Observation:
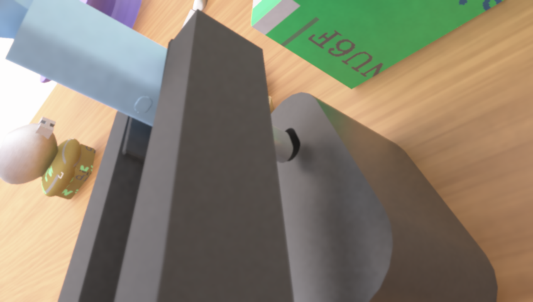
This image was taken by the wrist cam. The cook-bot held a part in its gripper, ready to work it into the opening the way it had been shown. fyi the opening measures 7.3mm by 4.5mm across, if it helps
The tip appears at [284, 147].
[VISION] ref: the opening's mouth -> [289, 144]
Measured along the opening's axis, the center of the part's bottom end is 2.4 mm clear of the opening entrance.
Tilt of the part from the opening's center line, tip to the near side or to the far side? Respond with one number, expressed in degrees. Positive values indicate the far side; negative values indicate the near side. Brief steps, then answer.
Tip at [284, 147]
30 mm back along its center line: [114, 62]
If it were straight, that would be at [113, 66]
The difference has a component of 1.5 px to the far side
At about 1.56 px/mm, that's 1.5 / 1.56 = 1.0 mm
Its tail end leans asin(1.0 / 30) = 2° that way, so its tip points to the near side
Answer: -2
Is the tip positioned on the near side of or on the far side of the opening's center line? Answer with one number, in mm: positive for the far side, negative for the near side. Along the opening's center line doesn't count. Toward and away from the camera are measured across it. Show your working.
Tip at [284, 147], opening at [289, 144]
Gap along the axis ≈ 2.4 mm
Pushed straight in, it lands at [294, 153]
Its miss has a component of 8.8 px to the near side
Scale that way ≈ 3.28 px/mm
Offset = 8.8 / 3.28 = 2.7 mm
Answer: -2.7
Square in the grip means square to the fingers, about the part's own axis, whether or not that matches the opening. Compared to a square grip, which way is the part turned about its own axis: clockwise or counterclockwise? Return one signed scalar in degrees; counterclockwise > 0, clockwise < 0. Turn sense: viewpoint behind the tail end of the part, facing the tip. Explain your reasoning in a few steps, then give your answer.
Across its tip, its midline runs from [277, 155] to [291, 140]
Square in the fingers, that would run from [276, 153] to [291, 142]
So it's rolled about 14° counterclockwise
Answer: 14
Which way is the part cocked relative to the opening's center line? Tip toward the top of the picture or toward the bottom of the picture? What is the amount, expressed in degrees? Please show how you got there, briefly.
Tip at [284, 147]
30 mm back along its center line: [114, 62]
If it were straight, that would be at [113, 66]
The difference has a component of 3.8 px toward the top of the picture
At about 7.48 px/mm, that's 3.8 / 7.48 = 0.5 mm
Its tail end leans asin(0.5 / 30) = 1° that way, so its tip points toward the bottom of the picture
Answer: down, 1 deg
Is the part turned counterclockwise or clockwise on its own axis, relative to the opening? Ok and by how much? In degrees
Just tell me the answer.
clockwise, 3 deg
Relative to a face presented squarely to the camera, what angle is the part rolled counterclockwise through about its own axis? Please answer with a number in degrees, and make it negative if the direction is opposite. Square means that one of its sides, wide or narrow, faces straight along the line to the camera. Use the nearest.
-27
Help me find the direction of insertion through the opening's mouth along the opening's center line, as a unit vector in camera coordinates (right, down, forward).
[0.77, 0.36, 0.52]
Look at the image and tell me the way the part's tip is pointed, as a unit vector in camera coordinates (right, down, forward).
[0.78, 0.38, 0.49]
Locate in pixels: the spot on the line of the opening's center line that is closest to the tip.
[278, 139]
